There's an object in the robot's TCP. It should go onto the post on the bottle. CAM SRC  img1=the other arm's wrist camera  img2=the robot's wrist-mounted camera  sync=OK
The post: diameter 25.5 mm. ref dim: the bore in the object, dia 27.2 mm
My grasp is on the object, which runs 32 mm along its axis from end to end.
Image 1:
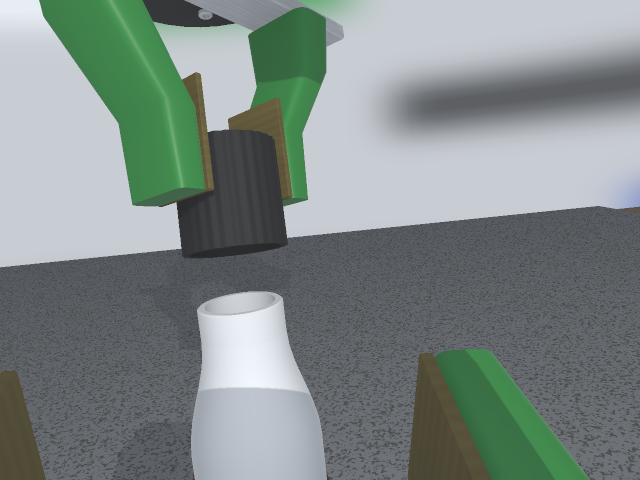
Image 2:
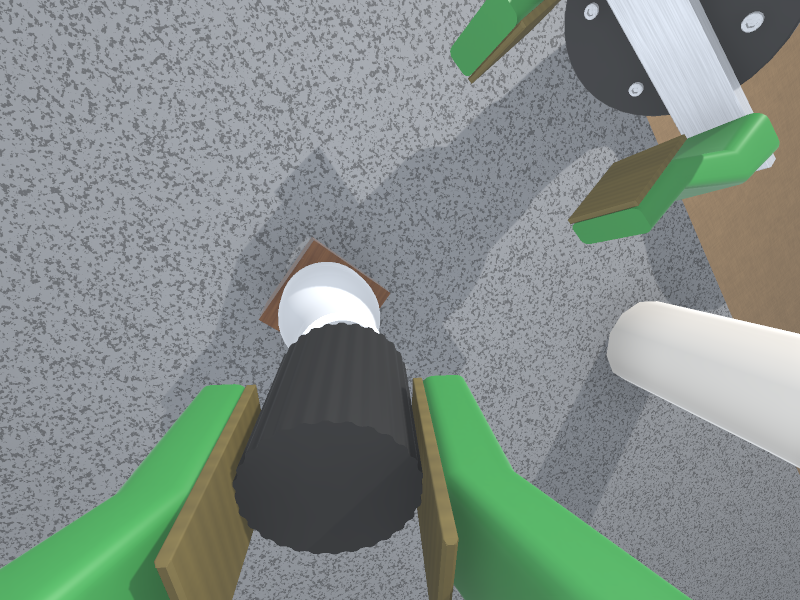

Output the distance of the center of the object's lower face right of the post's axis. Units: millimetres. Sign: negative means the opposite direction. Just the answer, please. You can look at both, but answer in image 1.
+0.7
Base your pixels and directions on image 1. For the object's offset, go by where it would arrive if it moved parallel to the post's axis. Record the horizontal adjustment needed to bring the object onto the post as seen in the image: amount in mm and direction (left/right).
0.7 mm left
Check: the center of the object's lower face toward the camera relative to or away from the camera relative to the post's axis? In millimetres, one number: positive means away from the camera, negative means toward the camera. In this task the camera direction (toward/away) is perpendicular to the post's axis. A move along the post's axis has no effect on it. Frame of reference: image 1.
+0.7
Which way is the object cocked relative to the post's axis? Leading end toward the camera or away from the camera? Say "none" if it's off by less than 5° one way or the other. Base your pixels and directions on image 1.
Toward
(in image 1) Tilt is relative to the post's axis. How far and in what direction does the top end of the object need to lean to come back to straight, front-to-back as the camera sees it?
15° toward the camera
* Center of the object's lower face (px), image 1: (236, 250)
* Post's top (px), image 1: (240, 302)
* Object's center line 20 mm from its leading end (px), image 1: (228, 184)
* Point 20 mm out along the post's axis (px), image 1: (231, 236)
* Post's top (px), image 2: (341, 355)
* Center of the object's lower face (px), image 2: (344, 378)
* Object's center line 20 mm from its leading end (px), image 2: (337, 439)
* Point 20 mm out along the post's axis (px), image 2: (350, 385)
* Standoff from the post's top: 15.5 mm
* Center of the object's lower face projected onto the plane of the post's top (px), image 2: (338, 355)
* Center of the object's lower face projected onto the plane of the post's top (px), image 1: (242, 301)
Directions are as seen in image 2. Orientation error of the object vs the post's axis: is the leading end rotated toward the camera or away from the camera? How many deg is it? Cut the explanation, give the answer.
8° toward
